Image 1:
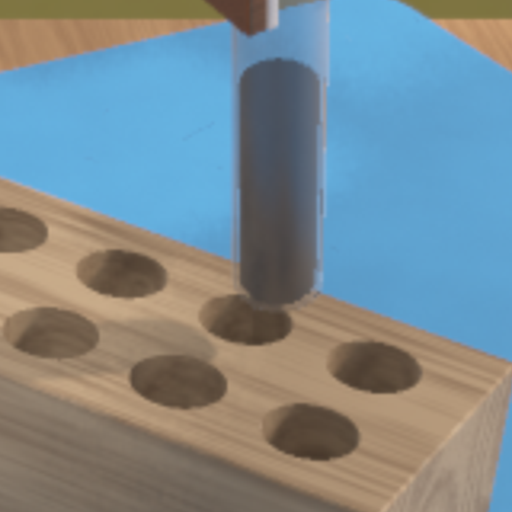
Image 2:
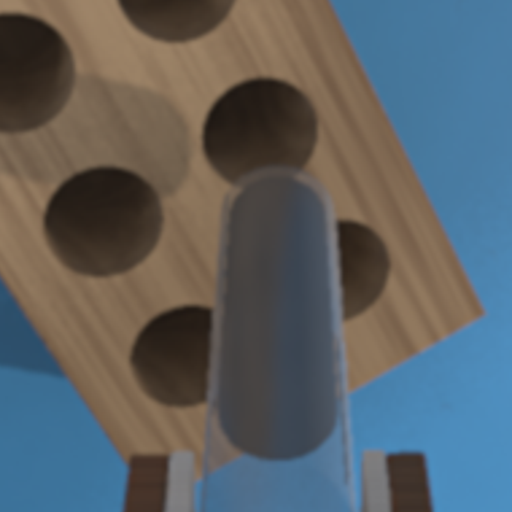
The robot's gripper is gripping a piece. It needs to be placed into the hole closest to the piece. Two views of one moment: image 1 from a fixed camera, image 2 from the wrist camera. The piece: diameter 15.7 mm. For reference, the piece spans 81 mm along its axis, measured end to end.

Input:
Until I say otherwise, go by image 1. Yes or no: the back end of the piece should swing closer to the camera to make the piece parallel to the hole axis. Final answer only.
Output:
No
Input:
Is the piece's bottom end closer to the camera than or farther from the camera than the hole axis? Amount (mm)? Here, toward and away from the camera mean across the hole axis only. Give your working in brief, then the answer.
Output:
Image 1: leading end at (277, 284), hole at (245, 319)
Image 2: leading end at (277, 212), hole at (260, 134)
Let g be the gap along the axis, d the offset away from image 1's camera, and s the offset to the right in image 1
s ≈ 4.8 mm
In image 1 it looks 6.8 mm out along the axis: 0.86 g + 0.52 d = 6.8
In image 2 it looks -4.0 mm across the axis (right is positive): 0.95 d + 0.31 s = -4.0
Solving: g = 11.4 mm, d = -5.8 mm
Answer: 5.8 mm closer
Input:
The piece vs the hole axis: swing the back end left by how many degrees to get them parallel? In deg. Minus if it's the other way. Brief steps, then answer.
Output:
Leading end at (277, 284)
50 mm back along its center line: (279, 63)
If it were straight, that would be at (313, 27)
The difference has a component of 29.1 px left
At about 6.08 px/mm, that's 29.1 / 6.08 = 4.8 mm
Its back end leans asin(4.8 / 50) = 6° that way, so its leading end points right
Answer: -6
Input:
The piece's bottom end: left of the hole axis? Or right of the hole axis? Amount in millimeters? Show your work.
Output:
Leading end at (277, 284), hole at (245, 319)
Gap along the axis ≈ 11.4 mm
Pushed straight in, it lands at (269, 340)
Its miss has a component of 26.8 px right
Scale that way ≈ 5.63 px/mm
Offset = 26.8 / 5.63 = 4.8 mm
Answer: 4.8 mm right
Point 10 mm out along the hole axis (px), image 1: (252, 271)
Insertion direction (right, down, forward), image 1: [-0.10, 0.85, 0.52]
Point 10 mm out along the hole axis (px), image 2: (276, 158)
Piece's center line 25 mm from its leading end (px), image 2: (277, 311)
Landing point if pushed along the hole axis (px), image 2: (259, 183)
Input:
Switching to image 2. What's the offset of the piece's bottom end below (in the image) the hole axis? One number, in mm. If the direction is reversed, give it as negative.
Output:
7.5
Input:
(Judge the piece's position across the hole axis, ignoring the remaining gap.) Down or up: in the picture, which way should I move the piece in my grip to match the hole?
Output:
up
